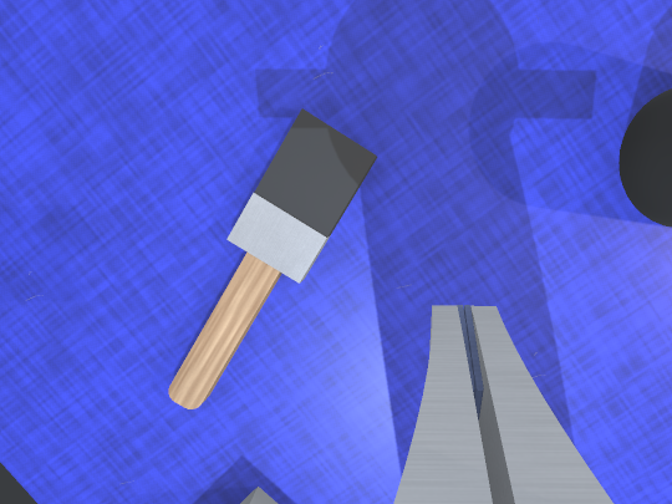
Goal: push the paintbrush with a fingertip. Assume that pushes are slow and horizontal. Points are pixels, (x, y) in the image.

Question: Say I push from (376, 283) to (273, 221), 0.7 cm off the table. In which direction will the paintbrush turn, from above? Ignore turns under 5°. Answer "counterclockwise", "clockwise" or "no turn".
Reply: counterclockwise
